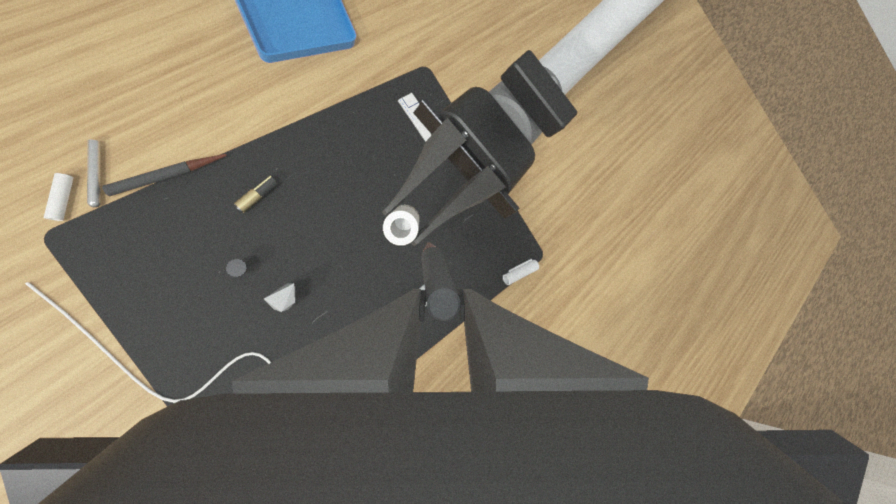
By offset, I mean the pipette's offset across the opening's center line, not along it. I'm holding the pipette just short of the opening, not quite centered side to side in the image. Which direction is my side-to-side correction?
Leftward.
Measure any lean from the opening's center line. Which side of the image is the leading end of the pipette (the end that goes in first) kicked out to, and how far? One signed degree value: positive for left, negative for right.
2°
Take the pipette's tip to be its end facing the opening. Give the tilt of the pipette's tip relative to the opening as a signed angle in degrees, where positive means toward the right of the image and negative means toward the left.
-2°
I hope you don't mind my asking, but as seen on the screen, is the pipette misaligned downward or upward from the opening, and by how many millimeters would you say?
Downward, 9.0 mm
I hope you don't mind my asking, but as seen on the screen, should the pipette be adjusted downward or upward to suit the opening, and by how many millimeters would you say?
Upward, 9.0 mm
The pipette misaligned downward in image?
Yes
